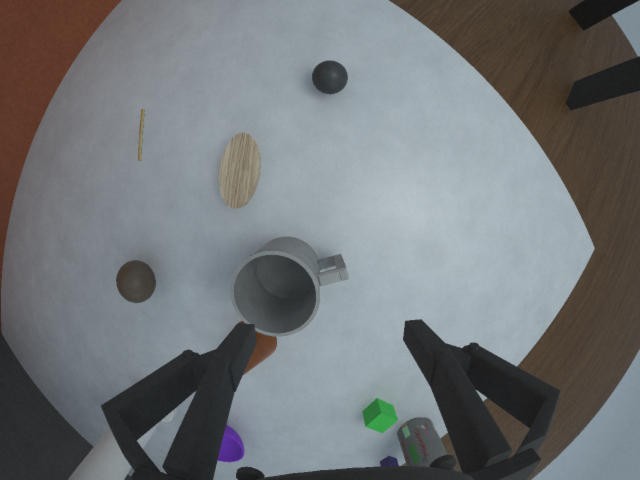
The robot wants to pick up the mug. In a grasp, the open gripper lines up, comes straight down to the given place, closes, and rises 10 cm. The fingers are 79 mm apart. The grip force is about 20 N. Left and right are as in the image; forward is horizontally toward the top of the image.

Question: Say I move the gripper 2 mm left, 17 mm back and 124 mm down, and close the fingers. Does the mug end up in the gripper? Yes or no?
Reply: Yes

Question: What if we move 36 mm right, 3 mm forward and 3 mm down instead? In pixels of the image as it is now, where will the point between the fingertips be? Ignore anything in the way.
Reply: (396, 324)

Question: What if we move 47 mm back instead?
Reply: (329, 401)

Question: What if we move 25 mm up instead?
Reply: (332, 361)

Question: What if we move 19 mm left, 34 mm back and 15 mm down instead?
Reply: (298, 370)

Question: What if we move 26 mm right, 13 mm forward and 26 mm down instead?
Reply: (371, 294)

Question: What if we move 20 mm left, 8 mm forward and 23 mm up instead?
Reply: (286, 343)

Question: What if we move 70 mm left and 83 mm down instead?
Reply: (243, 285)

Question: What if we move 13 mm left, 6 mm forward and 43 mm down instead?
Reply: (308, 296)
